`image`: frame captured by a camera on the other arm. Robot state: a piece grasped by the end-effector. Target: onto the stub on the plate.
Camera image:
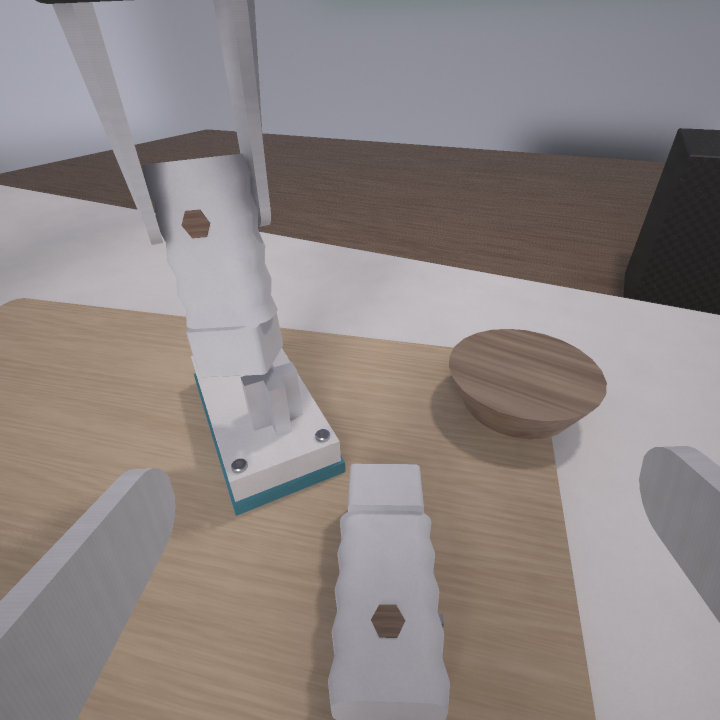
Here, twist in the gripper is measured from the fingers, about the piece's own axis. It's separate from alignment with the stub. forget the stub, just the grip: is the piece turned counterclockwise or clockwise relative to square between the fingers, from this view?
clockwise
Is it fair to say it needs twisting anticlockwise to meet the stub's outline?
Yes
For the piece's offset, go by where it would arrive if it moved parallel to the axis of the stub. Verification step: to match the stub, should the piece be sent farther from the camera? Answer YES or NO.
YES
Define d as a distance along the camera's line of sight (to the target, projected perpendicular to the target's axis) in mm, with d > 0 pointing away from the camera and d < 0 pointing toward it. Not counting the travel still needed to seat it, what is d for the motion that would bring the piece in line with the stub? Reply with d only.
2
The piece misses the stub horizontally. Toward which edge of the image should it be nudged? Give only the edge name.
right
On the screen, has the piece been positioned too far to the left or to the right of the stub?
It has been positioned too far to the left.
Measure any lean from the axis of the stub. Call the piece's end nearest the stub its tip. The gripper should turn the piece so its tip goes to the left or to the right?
So the tip goes to the left.
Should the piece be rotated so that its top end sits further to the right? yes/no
yes
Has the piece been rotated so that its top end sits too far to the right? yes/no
no
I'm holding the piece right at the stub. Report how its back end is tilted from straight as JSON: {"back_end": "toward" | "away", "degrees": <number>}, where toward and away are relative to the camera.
{"back_end": "away", "degrees": 10}
